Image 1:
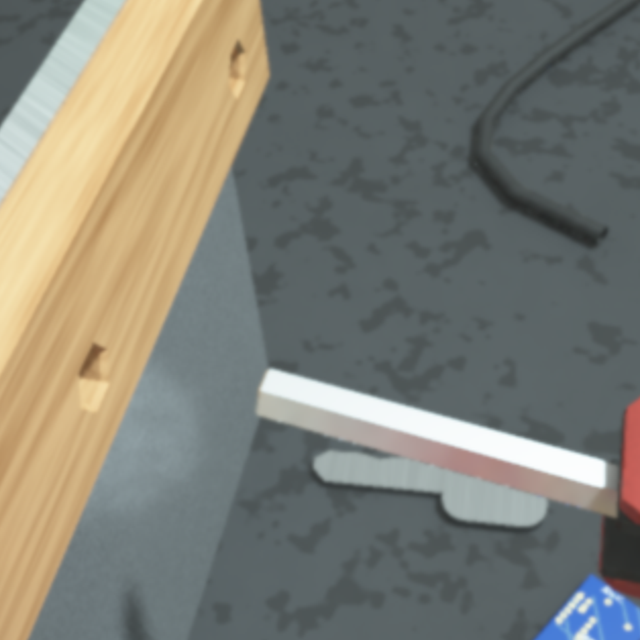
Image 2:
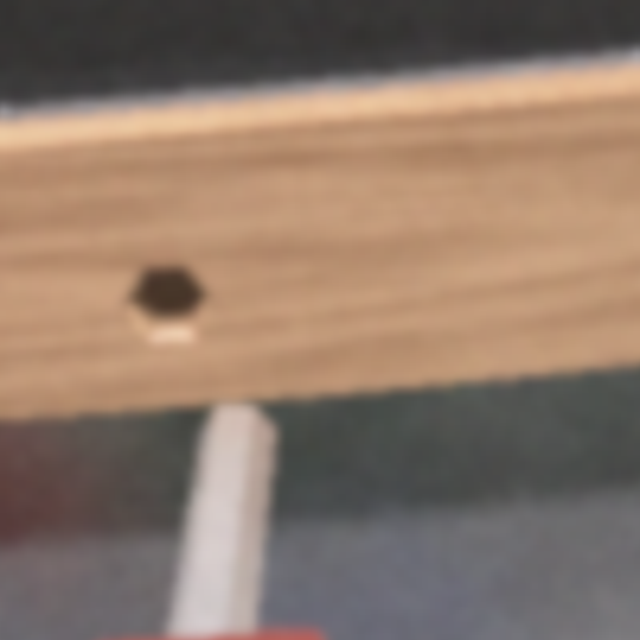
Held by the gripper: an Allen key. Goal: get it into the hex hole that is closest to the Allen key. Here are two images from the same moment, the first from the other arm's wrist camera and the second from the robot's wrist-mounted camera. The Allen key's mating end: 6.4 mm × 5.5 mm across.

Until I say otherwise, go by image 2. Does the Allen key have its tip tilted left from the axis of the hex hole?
No
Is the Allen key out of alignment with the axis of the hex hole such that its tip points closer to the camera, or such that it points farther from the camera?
Closer
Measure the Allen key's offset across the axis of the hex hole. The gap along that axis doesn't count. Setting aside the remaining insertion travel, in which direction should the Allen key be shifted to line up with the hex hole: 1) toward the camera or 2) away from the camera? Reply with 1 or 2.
1
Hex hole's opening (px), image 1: [94, 377]
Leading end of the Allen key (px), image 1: [262, 392]
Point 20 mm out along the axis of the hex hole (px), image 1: [263, 402]
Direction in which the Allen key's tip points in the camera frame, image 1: [-0.95, -0.27, 0.16]
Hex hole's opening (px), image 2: [167, 303]
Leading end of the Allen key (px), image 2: [238, 431]
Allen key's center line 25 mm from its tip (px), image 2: [217, 587]
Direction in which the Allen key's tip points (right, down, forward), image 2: [0.11, -0.30, 0.95]
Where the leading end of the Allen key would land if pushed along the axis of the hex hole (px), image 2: [238, 364]
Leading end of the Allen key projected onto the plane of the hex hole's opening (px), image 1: [126, 373]
